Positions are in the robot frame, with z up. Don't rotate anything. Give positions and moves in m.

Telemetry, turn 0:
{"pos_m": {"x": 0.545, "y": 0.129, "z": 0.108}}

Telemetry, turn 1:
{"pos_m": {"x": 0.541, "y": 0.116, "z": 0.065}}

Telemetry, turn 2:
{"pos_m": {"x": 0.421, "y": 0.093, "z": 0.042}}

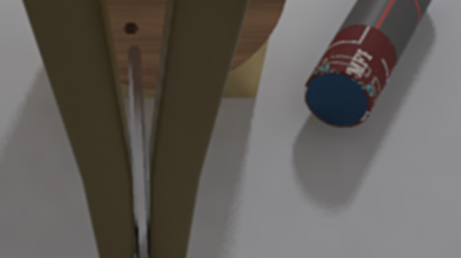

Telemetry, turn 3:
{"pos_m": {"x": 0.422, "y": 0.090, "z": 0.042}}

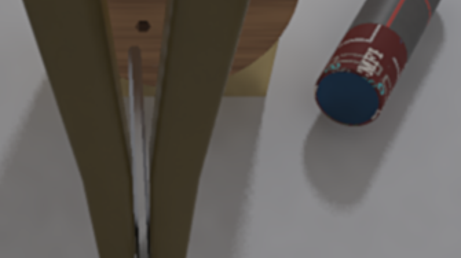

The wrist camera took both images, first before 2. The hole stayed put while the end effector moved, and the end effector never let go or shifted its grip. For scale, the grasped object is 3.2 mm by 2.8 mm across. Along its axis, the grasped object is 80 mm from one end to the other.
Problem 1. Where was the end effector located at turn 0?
{"x": 0.545, "y": 0.129, "z": 0.108}
